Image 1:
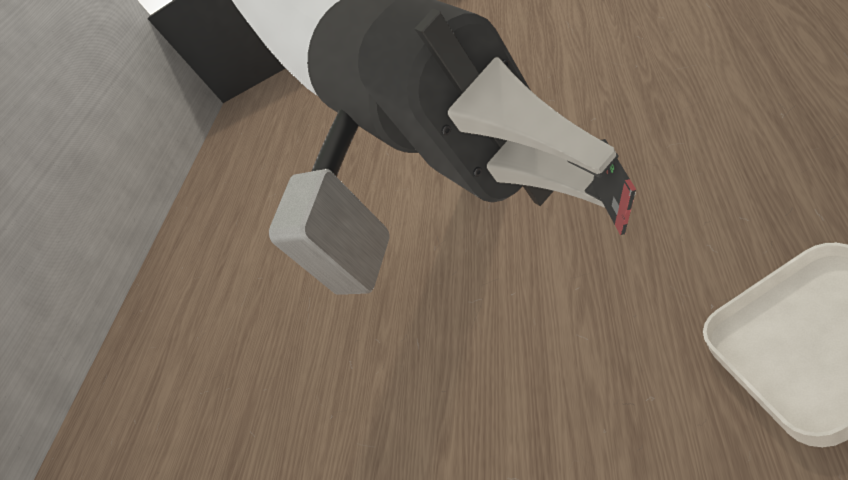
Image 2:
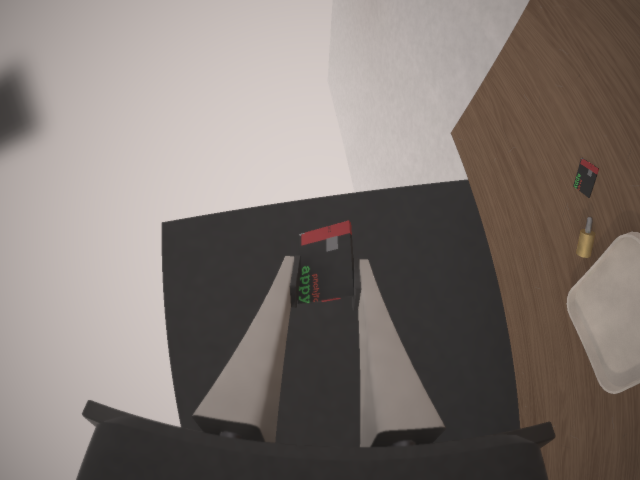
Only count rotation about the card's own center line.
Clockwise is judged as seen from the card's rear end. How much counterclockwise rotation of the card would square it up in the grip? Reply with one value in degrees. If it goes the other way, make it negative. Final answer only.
-28
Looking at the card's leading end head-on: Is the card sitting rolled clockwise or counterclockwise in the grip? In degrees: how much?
clockwise, 28°
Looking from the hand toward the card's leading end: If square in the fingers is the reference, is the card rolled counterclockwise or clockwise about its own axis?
counterclockwise
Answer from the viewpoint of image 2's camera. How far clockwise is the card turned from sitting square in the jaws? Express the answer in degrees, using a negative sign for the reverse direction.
-28
